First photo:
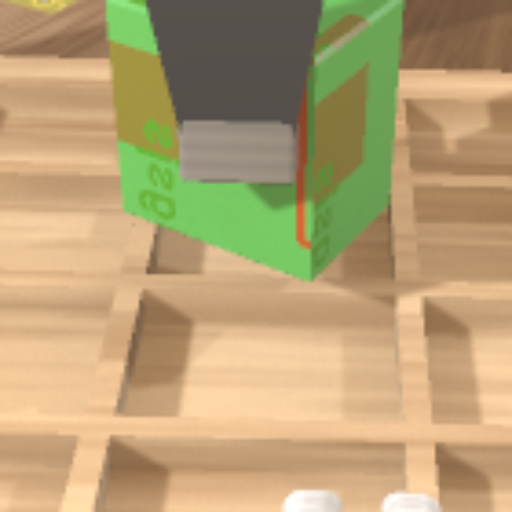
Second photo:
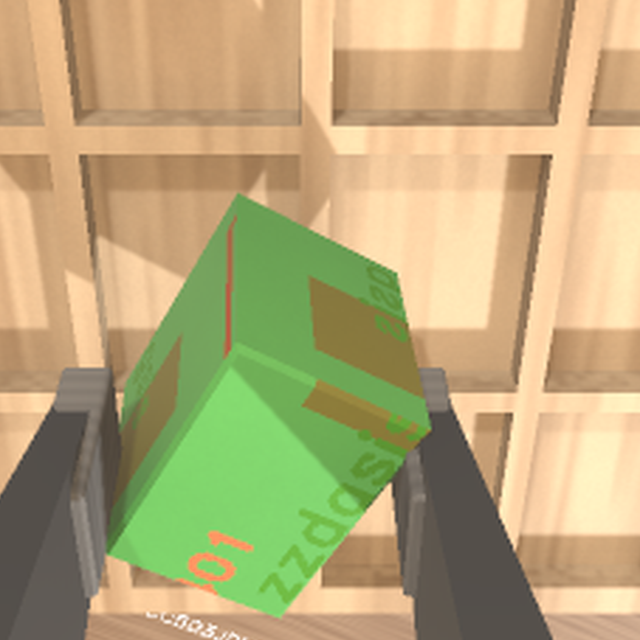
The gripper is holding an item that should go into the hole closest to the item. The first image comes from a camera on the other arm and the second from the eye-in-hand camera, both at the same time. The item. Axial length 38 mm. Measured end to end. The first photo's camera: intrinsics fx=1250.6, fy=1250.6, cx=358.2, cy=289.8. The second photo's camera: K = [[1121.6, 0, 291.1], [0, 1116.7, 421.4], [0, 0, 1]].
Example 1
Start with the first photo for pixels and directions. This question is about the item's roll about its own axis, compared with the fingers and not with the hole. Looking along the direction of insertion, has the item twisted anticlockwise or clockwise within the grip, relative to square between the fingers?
clockwise
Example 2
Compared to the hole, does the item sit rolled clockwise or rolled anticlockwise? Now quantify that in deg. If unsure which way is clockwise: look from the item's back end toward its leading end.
Clockwise, 30°
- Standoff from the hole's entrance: 8.7 mm
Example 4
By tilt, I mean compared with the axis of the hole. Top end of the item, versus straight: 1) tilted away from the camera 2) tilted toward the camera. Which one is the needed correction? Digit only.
1
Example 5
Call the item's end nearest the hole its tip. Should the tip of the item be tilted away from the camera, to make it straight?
No
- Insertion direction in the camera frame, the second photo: [0.00, -0.61, 0.79]
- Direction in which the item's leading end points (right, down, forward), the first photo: [-0.04, 0.79, 0.61]
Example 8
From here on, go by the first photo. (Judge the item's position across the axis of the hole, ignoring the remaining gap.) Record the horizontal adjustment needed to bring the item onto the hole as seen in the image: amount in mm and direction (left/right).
2.9 mm right
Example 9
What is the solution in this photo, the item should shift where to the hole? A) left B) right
B
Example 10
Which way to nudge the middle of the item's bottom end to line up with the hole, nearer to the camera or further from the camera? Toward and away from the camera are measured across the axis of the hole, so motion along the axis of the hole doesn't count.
Further
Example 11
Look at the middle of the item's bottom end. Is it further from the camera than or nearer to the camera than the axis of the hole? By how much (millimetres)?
Nearer, 9.0 mm
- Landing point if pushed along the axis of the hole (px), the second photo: [258, 296]
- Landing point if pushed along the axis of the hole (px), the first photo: [258, 255]
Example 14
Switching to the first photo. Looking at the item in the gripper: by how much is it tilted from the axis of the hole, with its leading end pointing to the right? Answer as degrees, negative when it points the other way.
0
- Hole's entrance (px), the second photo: [197, 282]
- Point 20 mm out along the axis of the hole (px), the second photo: [187, 356]
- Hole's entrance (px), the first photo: [275, 226]
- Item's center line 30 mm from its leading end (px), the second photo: [259, 455]
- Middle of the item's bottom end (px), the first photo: [258, 211]
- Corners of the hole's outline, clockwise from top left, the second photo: [78, 154], [300, 154], [299, 392], [107, 392]
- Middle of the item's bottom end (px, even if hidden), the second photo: [257, 326]
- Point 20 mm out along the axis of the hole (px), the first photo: [275, 124]
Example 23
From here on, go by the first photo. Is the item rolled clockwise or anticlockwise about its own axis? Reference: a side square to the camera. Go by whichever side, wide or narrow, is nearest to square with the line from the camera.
Clockwise
